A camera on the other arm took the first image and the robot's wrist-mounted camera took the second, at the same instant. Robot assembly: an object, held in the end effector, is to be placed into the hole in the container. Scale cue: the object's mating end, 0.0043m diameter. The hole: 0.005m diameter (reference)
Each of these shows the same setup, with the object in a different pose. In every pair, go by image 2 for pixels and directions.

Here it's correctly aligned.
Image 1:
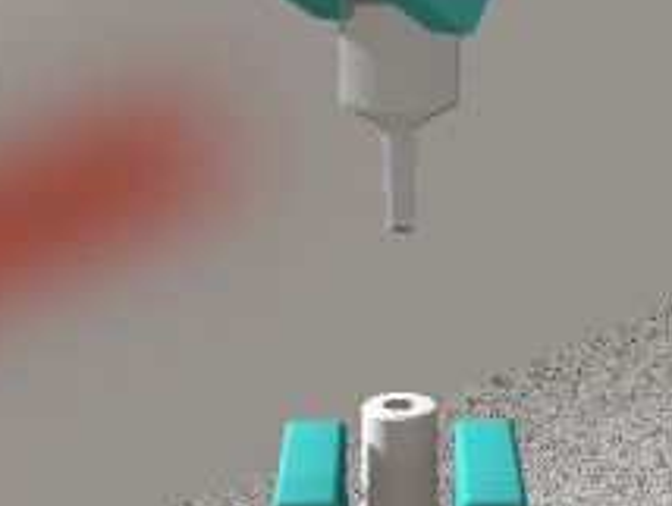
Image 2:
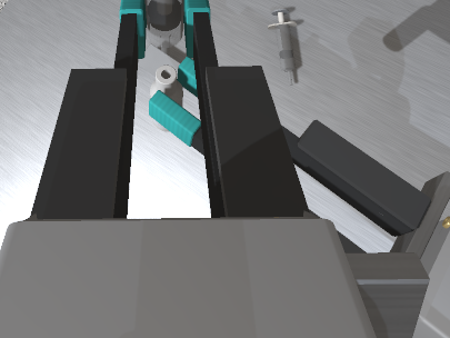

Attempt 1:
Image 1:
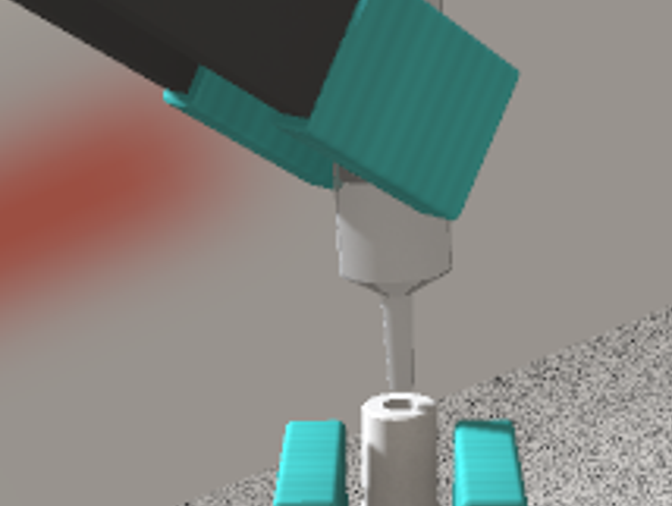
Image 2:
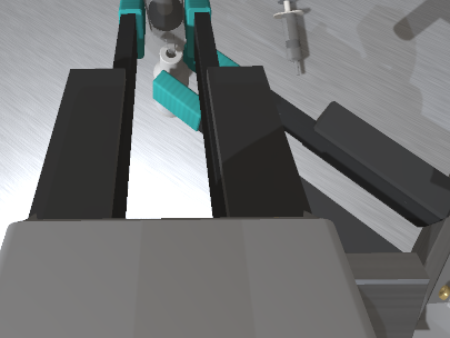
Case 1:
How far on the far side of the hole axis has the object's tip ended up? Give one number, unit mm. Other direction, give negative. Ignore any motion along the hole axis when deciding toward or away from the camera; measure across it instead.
0.0
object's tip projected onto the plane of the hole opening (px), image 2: (171, 53)
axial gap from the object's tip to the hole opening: 2.5 mm

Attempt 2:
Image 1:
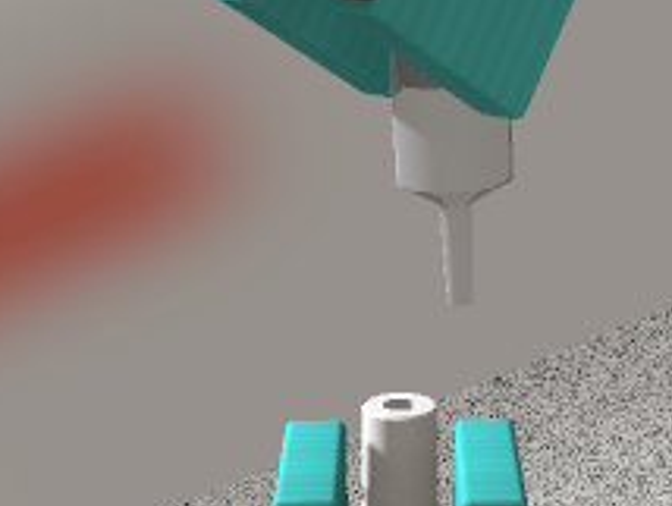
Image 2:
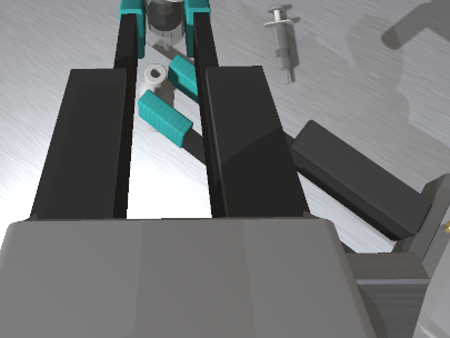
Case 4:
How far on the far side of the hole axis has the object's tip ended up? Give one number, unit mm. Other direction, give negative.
5.3
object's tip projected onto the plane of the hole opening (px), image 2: (168, 62)
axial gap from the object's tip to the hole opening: 15.1 mm

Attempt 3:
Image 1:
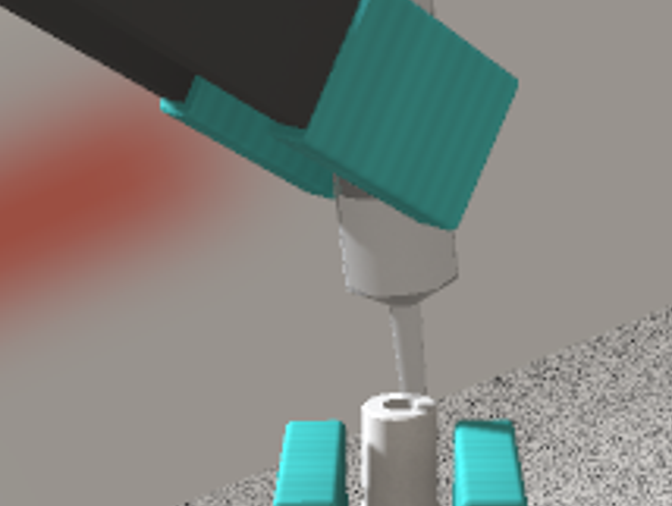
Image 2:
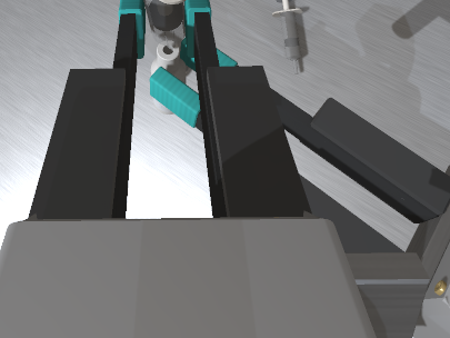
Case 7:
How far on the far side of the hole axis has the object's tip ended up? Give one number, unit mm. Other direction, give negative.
1.2
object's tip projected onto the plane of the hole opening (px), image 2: (171, 47)
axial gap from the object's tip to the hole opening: 1.5 mm
